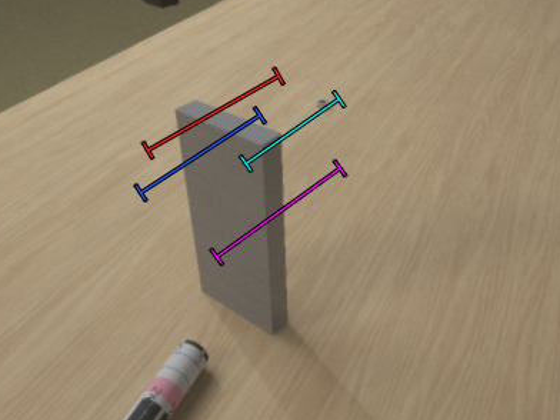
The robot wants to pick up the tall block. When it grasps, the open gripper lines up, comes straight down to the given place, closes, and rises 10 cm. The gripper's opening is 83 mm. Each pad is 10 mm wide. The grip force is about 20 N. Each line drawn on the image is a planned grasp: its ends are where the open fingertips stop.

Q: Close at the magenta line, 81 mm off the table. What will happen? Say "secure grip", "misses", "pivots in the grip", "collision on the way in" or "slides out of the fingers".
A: secure grip
